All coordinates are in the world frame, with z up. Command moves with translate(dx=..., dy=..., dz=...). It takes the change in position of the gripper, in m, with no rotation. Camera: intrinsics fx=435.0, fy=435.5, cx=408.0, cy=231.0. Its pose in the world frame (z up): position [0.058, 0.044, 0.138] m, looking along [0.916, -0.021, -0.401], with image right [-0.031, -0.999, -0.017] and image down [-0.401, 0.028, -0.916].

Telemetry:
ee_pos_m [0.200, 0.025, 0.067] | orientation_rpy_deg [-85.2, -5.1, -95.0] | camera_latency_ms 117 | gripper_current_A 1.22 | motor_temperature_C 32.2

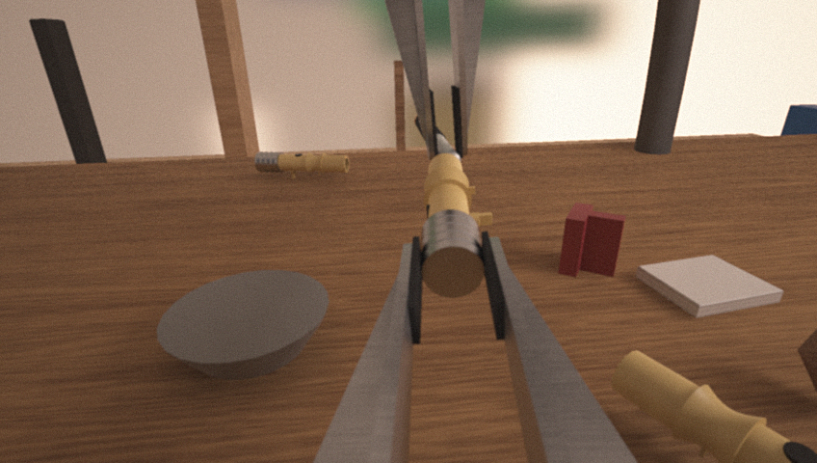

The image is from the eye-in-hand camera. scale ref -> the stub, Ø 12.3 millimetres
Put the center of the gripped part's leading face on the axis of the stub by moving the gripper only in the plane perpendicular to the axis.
translate(dx=0.000, dy=-0.006, dz=-0.001)
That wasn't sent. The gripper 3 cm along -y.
translate(dx=0.000, dy=-0.030, dz=0.000)
